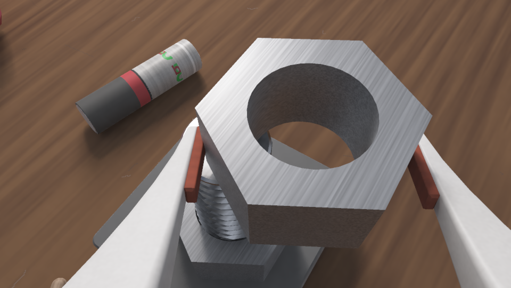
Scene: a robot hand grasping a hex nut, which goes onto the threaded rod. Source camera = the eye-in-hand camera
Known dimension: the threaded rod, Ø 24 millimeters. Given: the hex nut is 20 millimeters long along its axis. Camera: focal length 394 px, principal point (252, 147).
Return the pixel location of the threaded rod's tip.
(225, 142)
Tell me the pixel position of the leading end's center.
(302, 165)
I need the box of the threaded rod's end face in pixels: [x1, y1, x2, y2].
[181, 107, 268, 180]
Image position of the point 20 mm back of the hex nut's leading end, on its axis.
(312, 113)
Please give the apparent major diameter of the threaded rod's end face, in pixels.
87 px
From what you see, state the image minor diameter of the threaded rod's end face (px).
73 px
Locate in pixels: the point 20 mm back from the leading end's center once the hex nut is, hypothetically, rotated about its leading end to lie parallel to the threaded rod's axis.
(312, 111)
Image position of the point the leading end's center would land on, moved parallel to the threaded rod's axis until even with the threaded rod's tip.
(300, 170)
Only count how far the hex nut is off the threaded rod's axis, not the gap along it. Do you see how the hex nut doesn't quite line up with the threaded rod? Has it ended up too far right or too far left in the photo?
It's ended up too far right.
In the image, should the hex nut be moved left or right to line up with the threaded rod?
Left
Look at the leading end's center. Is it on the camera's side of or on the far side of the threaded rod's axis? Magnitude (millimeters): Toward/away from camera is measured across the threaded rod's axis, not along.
Camera's side, 7.4 mm
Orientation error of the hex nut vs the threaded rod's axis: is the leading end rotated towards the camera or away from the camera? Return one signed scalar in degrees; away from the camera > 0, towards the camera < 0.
1
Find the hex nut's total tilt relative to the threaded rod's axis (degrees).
1°
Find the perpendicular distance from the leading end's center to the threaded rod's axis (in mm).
19.9 mm
